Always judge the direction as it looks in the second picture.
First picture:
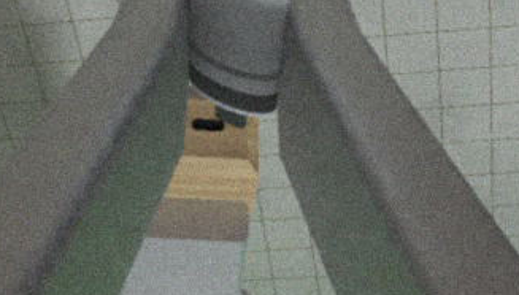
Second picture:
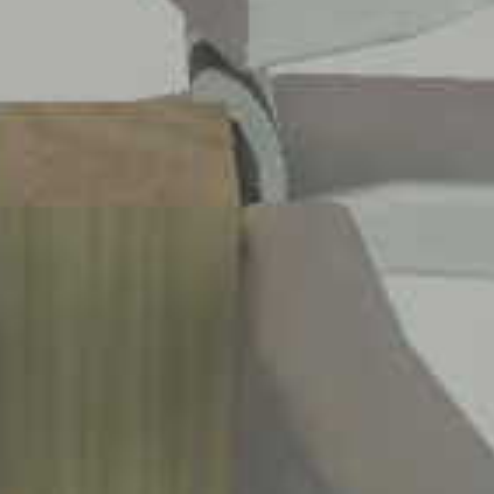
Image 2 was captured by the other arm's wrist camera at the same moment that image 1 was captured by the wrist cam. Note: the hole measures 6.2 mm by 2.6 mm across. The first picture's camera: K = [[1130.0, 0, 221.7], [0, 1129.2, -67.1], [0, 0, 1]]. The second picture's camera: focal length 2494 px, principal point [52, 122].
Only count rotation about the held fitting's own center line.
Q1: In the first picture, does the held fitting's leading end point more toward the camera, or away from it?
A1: away
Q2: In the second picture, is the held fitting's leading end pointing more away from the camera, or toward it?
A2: toward
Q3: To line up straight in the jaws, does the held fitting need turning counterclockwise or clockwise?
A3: clockwise
